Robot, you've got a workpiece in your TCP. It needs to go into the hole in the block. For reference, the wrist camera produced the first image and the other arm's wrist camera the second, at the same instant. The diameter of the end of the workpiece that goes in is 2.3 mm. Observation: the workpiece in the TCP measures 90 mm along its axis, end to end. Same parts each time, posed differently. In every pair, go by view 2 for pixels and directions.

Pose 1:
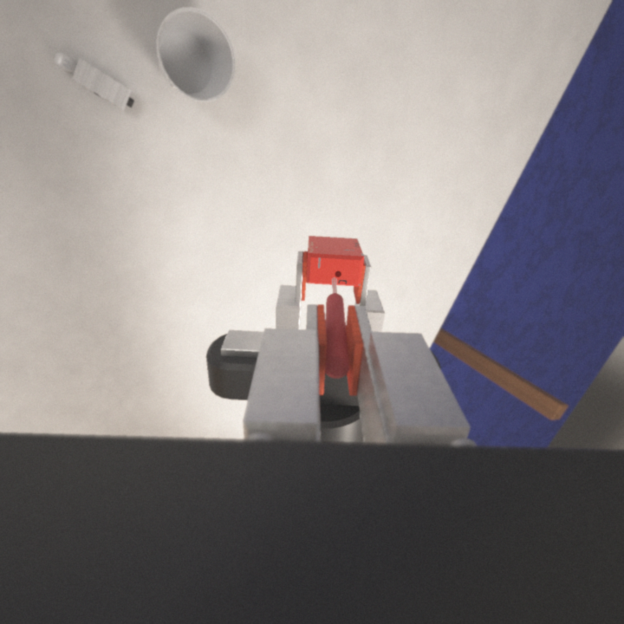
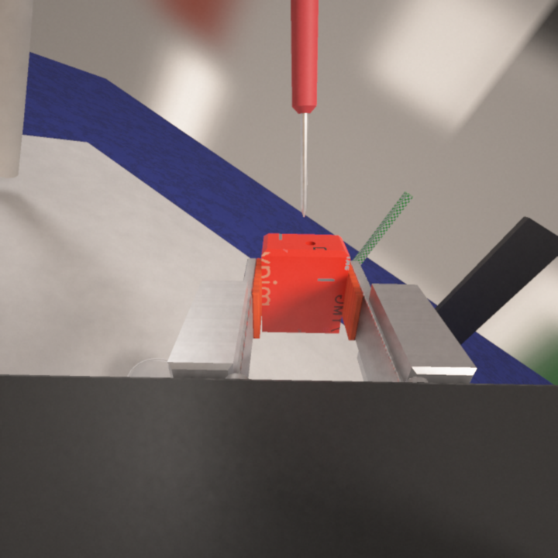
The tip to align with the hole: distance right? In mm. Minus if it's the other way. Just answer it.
3
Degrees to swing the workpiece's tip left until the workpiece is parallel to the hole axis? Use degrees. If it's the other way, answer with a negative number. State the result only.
3.5
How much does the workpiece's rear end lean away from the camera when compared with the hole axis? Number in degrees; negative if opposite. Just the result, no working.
4.5
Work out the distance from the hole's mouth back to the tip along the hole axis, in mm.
9

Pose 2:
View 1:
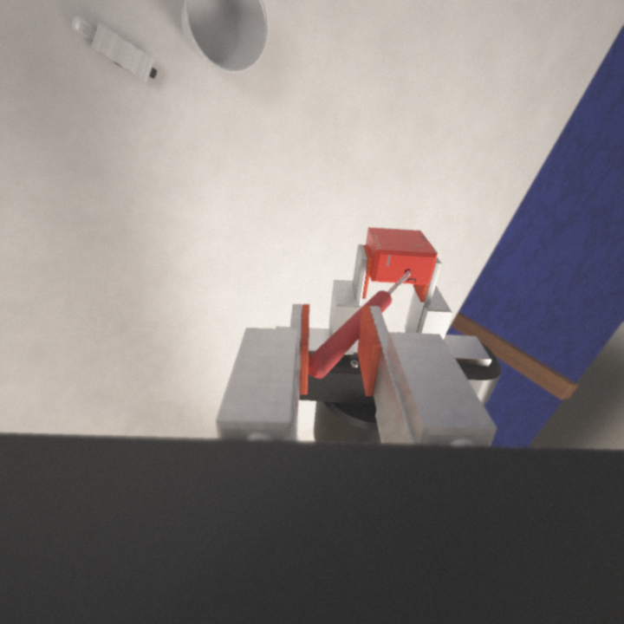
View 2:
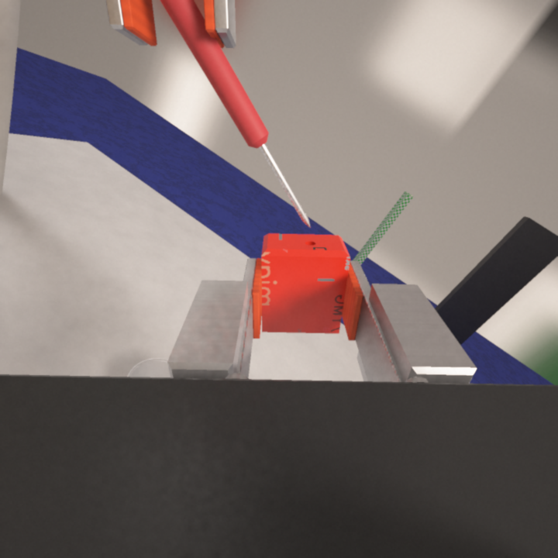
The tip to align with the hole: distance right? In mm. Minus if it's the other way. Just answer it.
1
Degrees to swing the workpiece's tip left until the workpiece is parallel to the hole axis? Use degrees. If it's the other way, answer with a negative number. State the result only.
32.2
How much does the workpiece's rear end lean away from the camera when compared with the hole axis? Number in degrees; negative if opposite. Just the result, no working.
-4.5
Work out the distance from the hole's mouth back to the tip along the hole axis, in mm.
5

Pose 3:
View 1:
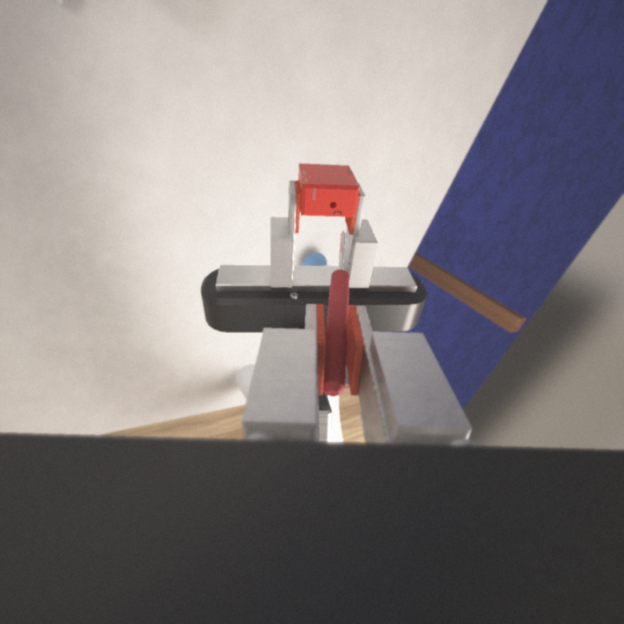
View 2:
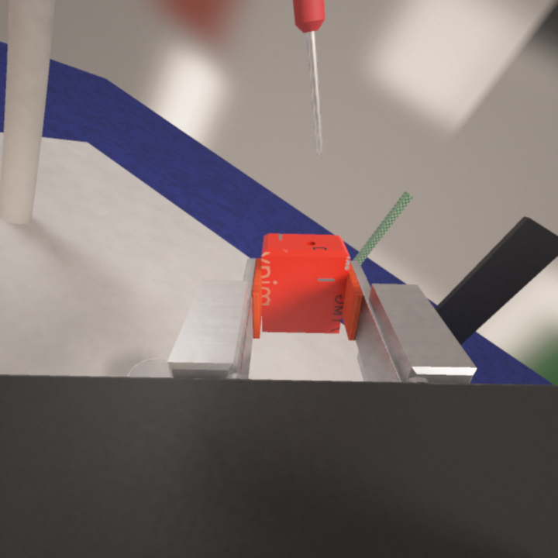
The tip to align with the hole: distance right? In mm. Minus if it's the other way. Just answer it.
-1
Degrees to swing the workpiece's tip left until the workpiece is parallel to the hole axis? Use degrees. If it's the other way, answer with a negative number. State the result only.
9.2
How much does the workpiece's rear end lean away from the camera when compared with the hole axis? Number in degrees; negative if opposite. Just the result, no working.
-8.3
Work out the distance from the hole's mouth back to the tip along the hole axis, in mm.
29

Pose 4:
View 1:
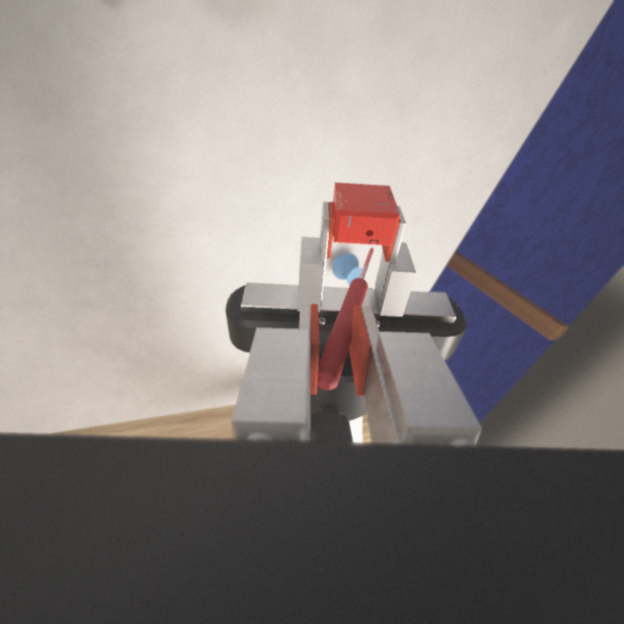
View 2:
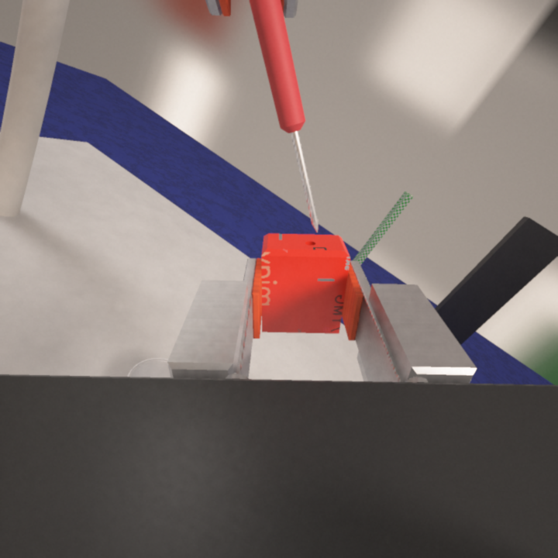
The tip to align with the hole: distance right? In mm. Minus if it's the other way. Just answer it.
-2
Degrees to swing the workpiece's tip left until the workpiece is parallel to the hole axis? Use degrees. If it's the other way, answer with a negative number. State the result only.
16.6
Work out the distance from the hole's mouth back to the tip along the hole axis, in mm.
6
